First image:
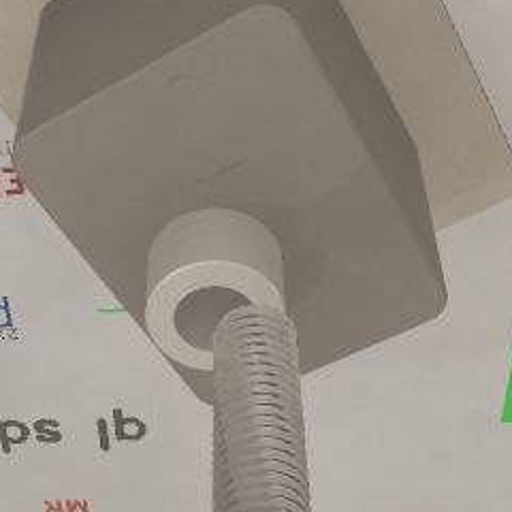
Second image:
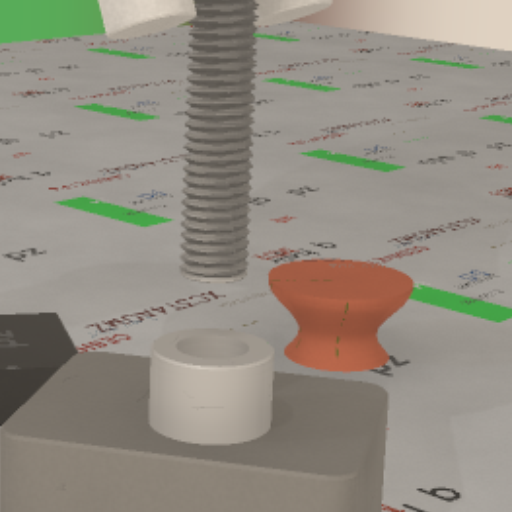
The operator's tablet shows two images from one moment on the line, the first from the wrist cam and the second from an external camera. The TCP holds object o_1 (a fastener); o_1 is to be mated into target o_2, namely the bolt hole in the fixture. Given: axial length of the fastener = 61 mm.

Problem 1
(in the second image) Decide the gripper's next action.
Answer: Move the fastener 7.8 mm toward the camera. Then push it straight in.
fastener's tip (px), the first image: x=255, y=335
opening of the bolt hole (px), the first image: x=215, y=319
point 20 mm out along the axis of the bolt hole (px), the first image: x=215, y=413
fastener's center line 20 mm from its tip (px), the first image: x=258, y=437
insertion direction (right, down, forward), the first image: [0.00, -0.73, 0.68]
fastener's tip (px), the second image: x=213, y=274
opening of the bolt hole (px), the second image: x=212, y=346
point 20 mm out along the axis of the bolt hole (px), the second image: x=217, y=231
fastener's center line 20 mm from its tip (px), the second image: x=218, y=159
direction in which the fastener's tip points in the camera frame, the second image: [-0.04, 0.98, 0.22]
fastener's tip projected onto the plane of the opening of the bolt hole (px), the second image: x=211, y=332
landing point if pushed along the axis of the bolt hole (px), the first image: x=253, y=289
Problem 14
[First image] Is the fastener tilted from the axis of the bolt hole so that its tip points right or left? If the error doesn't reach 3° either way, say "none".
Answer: none
